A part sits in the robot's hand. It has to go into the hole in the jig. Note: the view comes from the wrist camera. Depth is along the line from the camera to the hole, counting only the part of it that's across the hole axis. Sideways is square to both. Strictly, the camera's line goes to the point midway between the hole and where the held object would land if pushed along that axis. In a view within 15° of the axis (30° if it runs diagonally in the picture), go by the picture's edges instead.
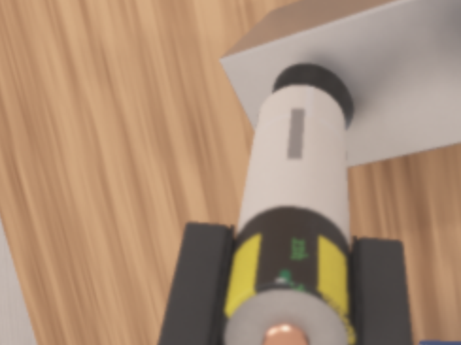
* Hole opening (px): (312, 102)
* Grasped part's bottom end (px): (300, 124)
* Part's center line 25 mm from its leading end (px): (297, 181)
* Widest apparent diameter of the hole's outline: 88 px
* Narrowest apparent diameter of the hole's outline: 70 px
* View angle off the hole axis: 35.6 degrees
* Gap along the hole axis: 8.8 mm
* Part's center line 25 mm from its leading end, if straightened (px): (258, 183)
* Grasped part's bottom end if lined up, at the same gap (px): (299, 119)
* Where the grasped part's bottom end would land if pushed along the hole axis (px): (313, 107)
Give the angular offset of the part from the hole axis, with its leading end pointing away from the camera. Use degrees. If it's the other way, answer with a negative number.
13.5
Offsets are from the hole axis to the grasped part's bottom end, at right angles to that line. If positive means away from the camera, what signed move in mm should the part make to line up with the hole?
-0.9 mm
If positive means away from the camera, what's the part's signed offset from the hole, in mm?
+0.9 mm
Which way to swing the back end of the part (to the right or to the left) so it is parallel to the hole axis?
Left
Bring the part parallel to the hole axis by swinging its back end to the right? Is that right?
No
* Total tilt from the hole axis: 19.7 degrees
